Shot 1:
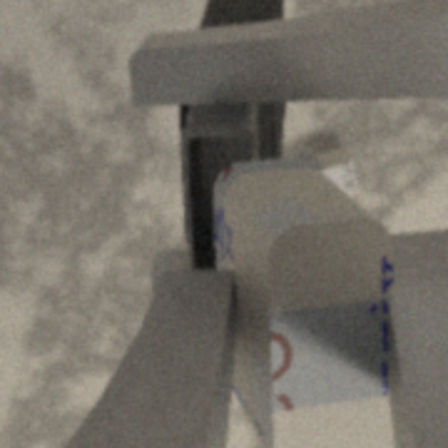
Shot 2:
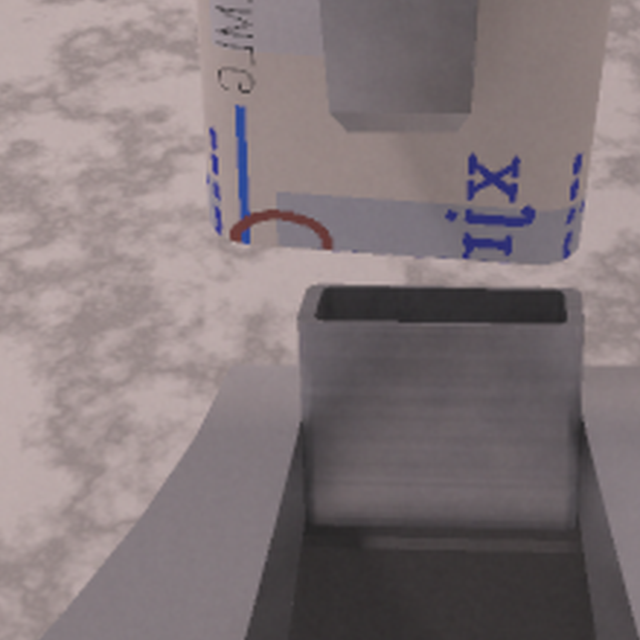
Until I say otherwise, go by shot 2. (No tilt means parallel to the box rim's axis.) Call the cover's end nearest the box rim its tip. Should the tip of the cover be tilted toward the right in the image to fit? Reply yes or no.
yes
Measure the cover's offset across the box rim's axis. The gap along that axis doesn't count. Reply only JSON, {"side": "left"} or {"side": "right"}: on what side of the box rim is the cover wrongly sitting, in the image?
{"side": "left"}
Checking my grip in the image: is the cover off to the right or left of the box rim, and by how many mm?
Left, 3 mm
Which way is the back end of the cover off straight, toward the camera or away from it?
Toward the camera, by 17°.
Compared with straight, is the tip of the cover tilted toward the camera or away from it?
The tip is tilted 17° away from the camera.
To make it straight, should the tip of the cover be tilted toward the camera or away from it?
The tip should be tilted 17° toward the camera.
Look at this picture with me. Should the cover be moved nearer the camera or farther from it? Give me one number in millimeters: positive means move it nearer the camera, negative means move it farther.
-5 mm
